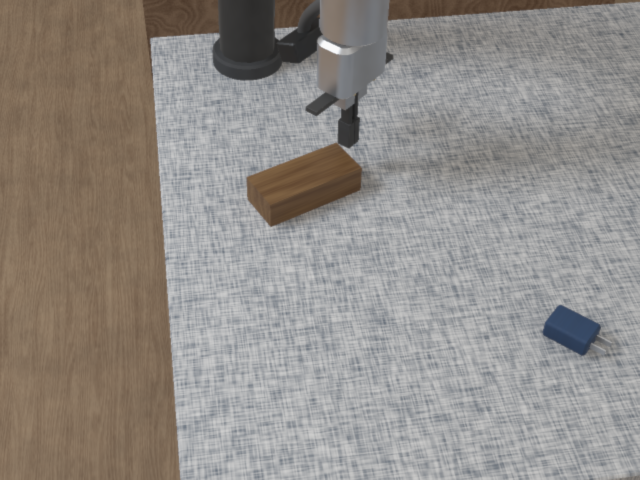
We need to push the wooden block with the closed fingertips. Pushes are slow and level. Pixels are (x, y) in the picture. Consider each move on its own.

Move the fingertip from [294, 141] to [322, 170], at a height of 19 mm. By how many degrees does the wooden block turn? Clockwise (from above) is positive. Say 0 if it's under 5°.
23

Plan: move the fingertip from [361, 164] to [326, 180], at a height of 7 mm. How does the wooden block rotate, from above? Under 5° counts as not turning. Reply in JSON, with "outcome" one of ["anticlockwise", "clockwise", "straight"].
{"outcome": "straight"}

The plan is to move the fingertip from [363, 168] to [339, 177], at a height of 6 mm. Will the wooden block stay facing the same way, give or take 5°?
Yes.

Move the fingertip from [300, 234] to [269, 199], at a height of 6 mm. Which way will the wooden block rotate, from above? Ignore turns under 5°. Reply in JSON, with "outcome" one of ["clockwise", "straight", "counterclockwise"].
{"outcome": "clockwise"}

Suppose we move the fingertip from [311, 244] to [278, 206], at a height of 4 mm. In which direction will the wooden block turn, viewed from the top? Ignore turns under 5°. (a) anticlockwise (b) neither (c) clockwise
c

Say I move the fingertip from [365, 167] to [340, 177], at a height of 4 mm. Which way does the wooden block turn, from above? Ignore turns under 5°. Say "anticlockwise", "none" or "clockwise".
none
